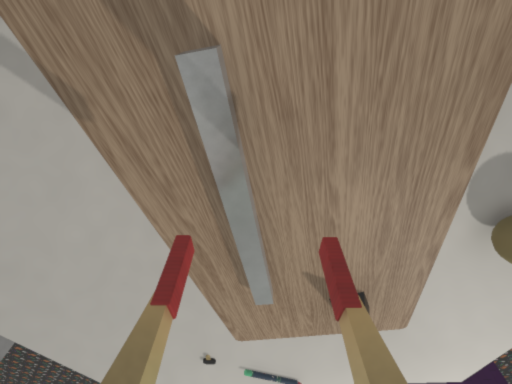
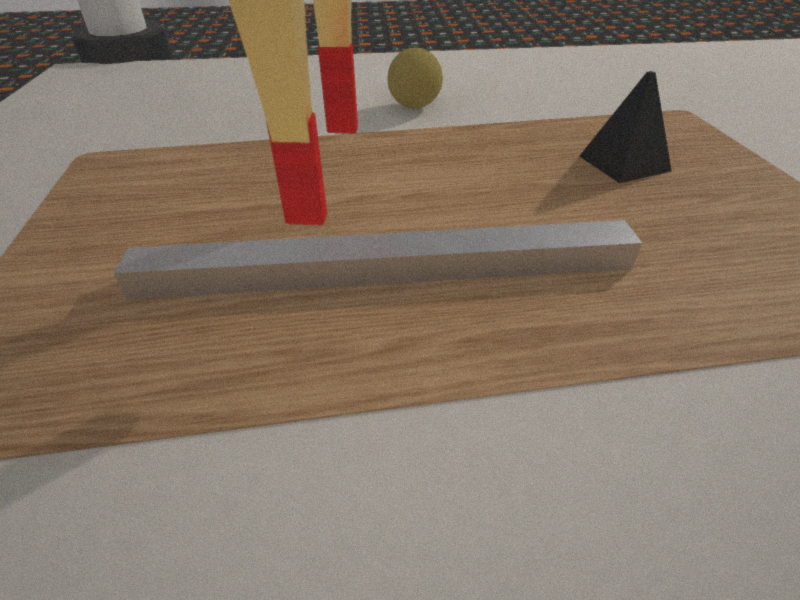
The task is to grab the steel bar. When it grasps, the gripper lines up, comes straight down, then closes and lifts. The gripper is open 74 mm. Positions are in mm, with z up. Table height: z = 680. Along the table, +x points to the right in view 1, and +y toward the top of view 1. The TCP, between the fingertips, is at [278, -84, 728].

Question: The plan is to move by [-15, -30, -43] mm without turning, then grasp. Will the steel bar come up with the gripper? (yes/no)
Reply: yes
